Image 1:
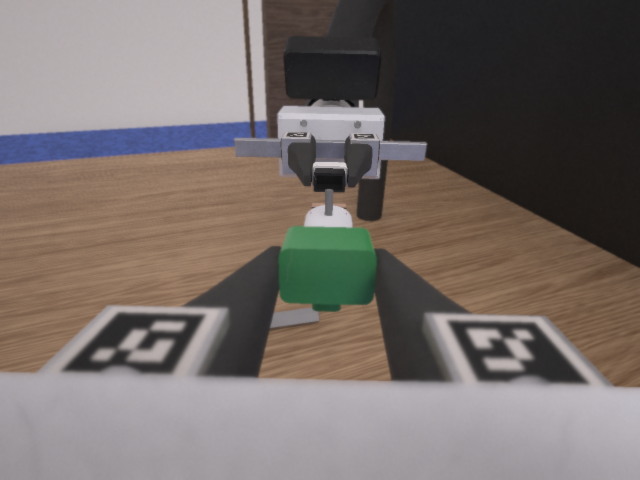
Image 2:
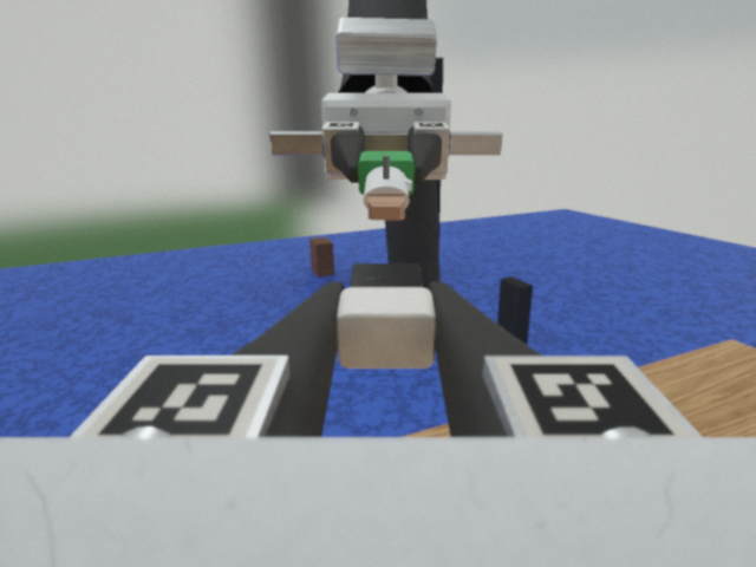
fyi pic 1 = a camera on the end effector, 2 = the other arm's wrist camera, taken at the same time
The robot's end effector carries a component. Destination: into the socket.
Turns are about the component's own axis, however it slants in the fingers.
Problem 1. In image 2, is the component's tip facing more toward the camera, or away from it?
toward
